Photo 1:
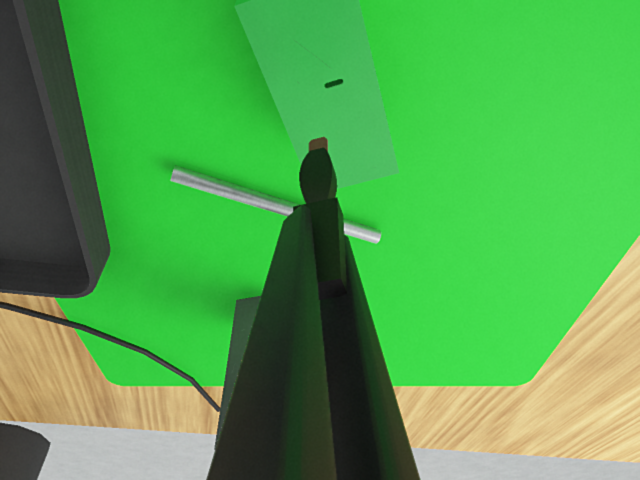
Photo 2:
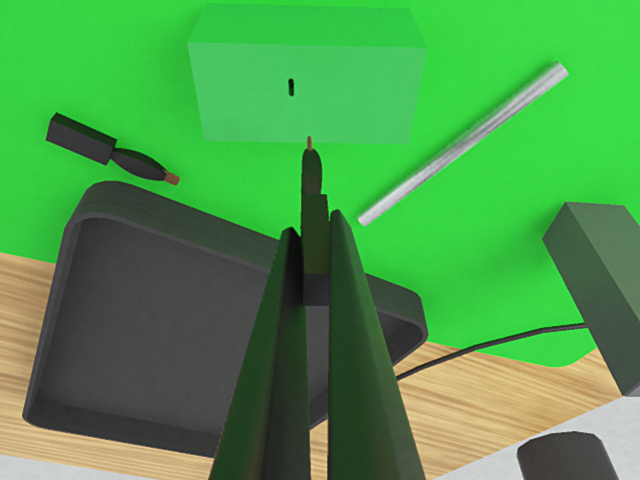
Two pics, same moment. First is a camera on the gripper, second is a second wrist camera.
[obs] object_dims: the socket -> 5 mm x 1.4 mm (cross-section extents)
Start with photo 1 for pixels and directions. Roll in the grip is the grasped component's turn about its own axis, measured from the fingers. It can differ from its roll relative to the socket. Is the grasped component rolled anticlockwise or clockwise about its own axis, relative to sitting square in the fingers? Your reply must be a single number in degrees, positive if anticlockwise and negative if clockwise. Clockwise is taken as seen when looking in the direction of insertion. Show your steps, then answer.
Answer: Across its tip, its midline runs from [310, 141] to [325, 137]
Square in the fingers, that would run from [312, 144] to [323, 135]
So it's rolled about 30° clockwise
Final answer: -30

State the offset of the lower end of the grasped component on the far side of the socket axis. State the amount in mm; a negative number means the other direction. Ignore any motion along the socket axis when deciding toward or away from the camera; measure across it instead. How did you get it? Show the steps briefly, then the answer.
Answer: Photo 1: tip at [318, 139], socket at [333, 83]
Photo 2: tip at [308, 142], socket at [291, 87]
Let g be the gap along the axis, d the offset away from photo 1's camera, and s the offset to the right in photo 1
s ≈ -4.5 mm
In photo 1 it looks 12.4 mm out along the axis: 0.44 g + 0.9 d + 0.04 s = 12.4
In photo 2 it looks 5.2 mm across the axis (right is positive): 0.99 d + 0.17 s = 5.2
Solving: g = 16.3 mm, d = 6.0 mm
Final answer: 6.0

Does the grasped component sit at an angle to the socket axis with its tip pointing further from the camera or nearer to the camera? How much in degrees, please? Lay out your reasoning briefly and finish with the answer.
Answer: Tip at [318, 139]
30 mm back along its center line: [318, 229]
If it were straight, that would be at [319, 224]
The difference has a component of 5.2 px further from the camera
At about 3.73 px/mm, that's 5.2 / 3.73 = 1.4 mm
Its back end leans asin(1.4 / 30) = 3° that way, so its tip points nearer to the camera
Final answer: Nearer, 3 degrees
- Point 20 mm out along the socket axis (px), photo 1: [336, 124]
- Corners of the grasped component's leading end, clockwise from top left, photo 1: [310, 139], [325, 136], [326, 139], [311, 143]
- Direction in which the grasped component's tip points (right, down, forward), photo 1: [-0.01, -0.74, 0.67]
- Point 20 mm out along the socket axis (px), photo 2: [288, 128]
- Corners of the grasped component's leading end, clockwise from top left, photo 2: [307, 135], [311, 135], [310, 148], [306, 148]
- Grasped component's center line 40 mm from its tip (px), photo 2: [316, 268]
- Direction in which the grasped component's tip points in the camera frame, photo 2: [-0.05, -0.72, 0.69]
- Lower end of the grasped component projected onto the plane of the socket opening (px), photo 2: [309, 109]
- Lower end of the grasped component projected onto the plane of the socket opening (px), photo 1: [317, 106]
